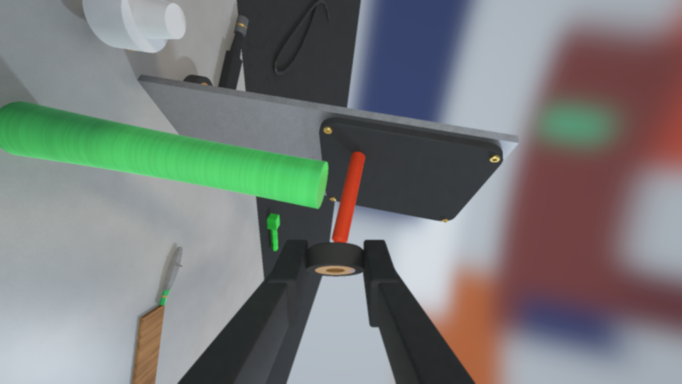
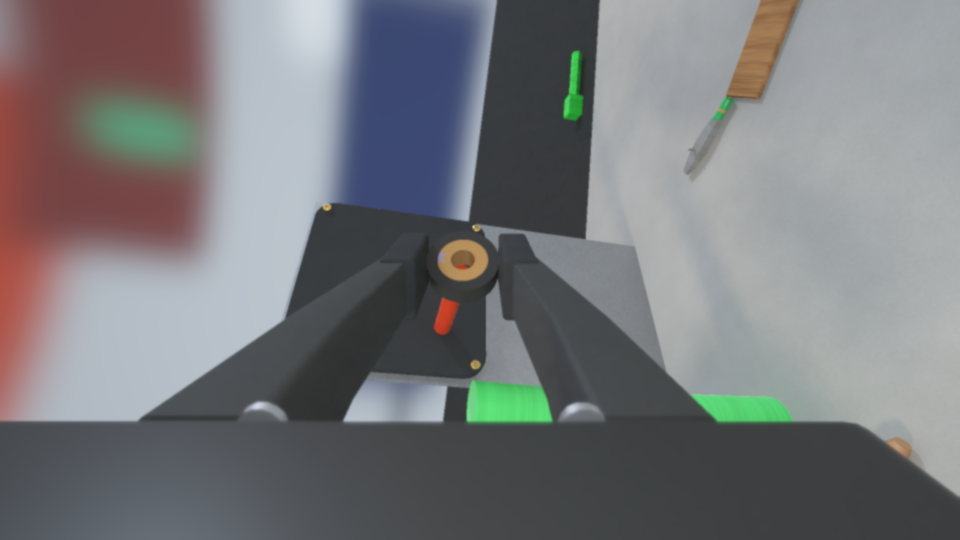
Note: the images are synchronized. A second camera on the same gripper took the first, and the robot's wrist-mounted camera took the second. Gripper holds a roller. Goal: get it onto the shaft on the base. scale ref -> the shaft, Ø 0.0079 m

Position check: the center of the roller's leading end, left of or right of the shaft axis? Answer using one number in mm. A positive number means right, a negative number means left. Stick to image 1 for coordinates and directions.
-0.8

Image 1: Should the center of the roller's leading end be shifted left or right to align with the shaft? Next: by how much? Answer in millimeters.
0.8 mm right

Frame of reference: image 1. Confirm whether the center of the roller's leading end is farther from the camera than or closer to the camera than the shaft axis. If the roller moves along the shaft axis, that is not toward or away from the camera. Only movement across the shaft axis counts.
closer

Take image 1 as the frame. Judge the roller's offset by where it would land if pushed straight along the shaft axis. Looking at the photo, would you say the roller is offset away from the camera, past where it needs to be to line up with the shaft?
No

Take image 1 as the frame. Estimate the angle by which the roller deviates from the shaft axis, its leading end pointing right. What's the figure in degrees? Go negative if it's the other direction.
-12

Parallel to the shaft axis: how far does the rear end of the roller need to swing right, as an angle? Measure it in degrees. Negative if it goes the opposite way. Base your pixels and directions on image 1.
-12
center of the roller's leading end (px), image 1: (335, 249)
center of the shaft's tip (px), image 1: (338, 242)
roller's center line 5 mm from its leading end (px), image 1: (335, 260)
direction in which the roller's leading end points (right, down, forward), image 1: [0.00, -0.89, 0.46]
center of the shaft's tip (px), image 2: (460, 270)
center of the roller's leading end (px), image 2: (463, 273)
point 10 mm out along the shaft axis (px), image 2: (465, 255)
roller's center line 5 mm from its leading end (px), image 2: (463, 266)
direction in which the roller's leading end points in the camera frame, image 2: [-0.01, 0.57, 0.82]
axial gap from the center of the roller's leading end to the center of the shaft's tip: 5.2 mm
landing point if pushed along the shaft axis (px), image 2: (461, 281)
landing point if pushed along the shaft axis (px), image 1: (337, 239)

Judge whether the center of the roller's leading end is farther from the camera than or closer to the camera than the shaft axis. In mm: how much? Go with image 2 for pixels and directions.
4.9 mm closer

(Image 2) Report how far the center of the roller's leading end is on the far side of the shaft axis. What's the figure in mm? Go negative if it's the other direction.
-4.9
